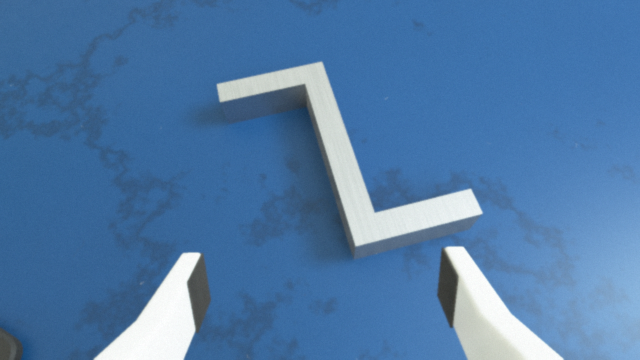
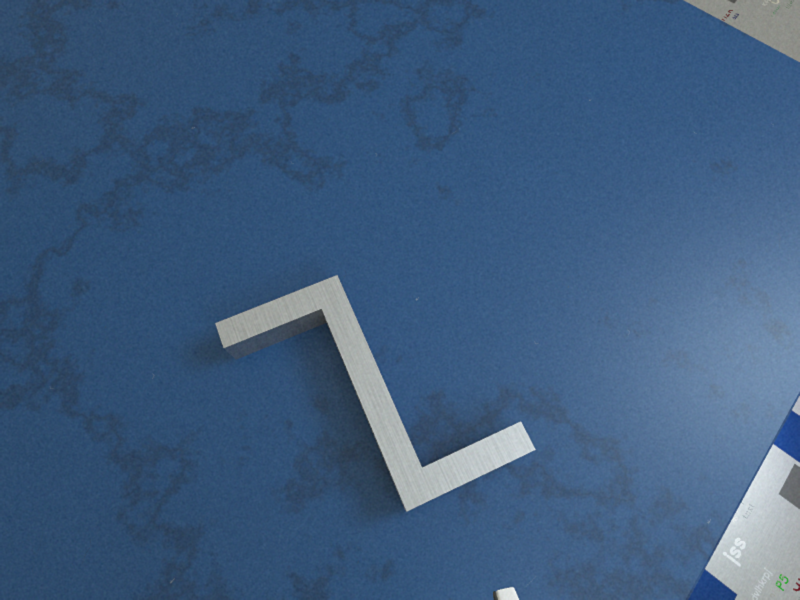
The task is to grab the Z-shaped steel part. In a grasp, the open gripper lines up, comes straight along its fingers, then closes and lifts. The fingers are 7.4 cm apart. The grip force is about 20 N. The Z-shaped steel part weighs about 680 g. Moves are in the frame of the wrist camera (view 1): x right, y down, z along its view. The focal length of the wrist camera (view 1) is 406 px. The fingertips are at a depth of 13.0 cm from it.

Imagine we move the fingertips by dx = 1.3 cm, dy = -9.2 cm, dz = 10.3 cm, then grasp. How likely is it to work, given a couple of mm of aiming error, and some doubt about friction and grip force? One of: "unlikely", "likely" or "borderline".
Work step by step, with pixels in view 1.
Open fingertips: (279, 73) and (408, 69)
Their height above the table: 4.9 cm
Way in: clear.
Between the pads: nothing. They close 2.4 cm to the side of it.
Answer: unlikely
